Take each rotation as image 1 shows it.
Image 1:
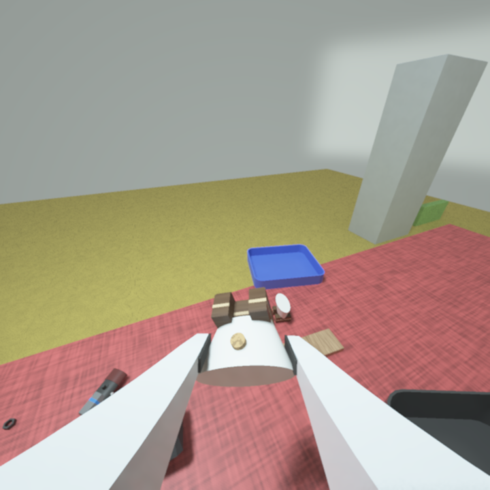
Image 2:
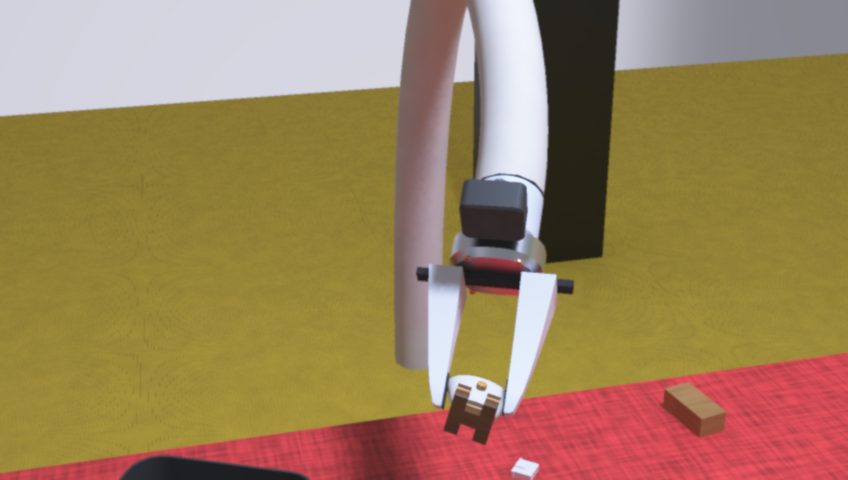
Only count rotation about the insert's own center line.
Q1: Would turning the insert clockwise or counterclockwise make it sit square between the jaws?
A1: clockwise

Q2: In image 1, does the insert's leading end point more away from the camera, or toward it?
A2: away
